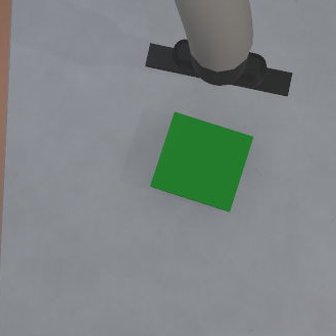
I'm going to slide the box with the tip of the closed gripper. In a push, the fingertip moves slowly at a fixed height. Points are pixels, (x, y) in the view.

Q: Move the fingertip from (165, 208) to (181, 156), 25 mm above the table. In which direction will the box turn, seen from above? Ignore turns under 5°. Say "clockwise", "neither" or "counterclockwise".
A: clockwise
